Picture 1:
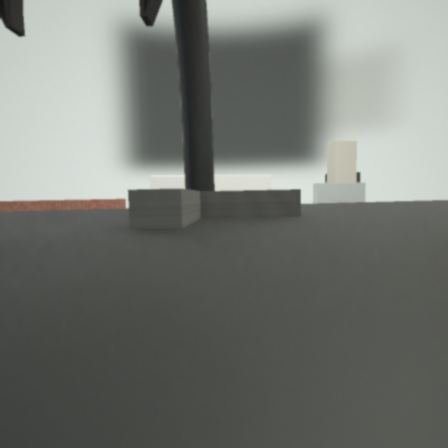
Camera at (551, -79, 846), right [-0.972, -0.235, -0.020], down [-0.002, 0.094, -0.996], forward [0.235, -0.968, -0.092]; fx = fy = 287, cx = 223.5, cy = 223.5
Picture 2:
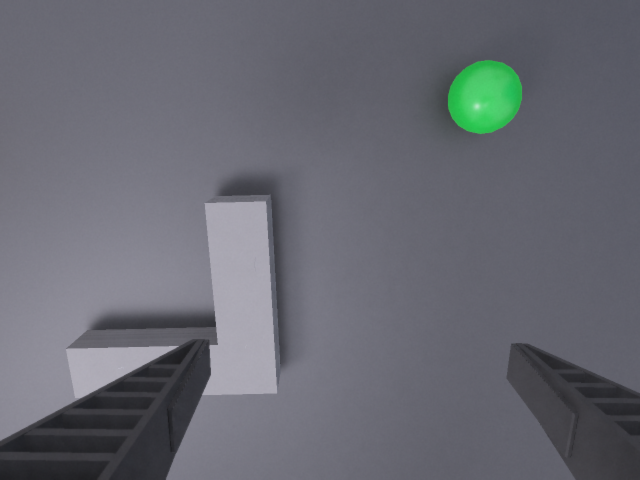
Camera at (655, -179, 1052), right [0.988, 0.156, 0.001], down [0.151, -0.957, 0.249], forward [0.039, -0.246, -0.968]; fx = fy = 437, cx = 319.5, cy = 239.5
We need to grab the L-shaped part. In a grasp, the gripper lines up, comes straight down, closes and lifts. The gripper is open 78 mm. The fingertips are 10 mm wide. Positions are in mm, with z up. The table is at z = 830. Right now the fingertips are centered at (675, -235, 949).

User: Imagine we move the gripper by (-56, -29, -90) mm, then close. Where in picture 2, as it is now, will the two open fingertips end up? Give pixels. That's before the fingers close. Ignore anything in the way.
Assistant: (132, 299) and (297, 301)

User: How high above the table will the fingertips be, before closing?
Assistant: 29 mm

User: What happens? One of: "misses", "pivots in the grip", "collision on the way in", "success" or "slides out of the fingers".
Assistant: misses

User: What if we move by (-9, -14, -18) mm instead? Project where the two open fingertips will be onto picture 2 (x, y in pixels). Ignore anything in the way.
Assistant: (191, 362) and (443, 366)

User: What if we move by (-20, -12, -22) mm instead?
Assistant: (162, 344) and (409, 347)
